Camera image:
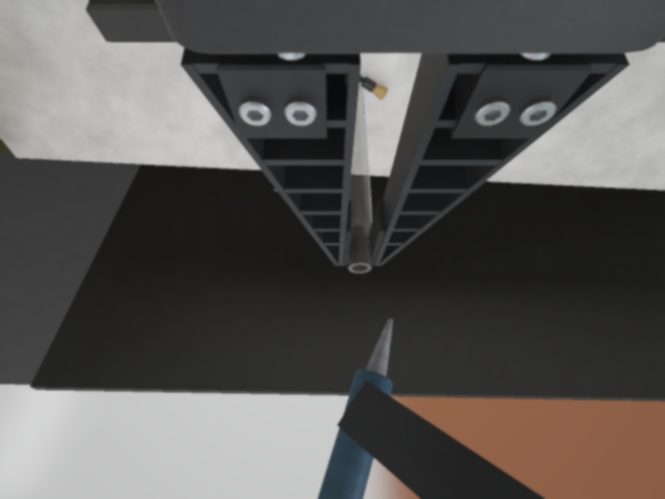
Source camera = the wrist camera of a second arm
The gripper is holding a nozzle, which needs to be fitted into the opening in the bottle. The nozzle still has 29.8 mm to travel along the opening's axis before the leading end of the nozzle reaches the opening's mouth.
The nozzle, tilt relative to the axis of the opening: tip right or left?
right
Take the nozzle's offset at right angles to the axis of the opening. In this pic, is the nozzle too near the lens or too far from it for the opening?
Too near
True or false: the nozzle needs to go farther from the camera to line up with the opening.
True
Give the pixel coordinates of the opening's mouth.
(359, 268)
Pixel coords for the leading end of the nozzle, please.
(390, 319)
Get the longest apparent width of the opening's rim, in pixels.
16 px
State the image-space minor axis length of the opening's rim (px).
7 px
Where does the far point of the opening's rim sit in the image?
(360, 271)
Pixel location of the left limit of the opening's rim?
(351, 268)
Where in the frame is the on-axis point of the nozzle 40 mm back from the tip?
(349, 466)
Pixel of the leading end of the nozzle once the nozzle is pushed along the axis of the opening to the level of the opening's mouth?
(383, 234)
